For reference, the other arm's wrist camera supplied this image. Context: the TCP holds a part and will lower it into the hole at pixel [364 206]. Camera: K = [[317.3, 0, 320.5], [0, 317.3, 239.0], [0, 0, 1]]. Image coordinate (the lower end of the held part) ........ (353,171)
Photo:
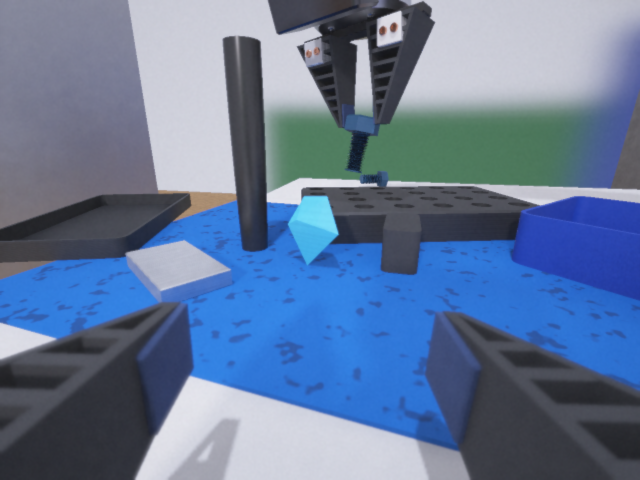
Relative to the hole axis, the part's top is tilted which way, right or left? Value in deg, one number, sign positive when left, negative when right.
-10
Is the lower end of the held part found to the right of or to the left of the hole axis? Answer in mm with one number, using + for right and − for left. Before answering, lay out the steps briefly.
Tip at (353,171), hole at (364,206)
Gap along the axis ≈ 28.1 mm
Pushed straight in, it lands at (351,204)
Its miss has a component of 12.3 px left
Scale that way ≈ 1.16 px/mm
Offset = 12.3 / 1.16 = 10.6 mm
=> -10.6
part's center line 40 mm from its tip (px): (363,122)
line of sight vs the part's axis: 89°
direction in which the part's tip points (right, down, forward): [-0.18, 0.95, 0.24]
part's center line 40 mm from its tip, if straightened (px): (354,121)
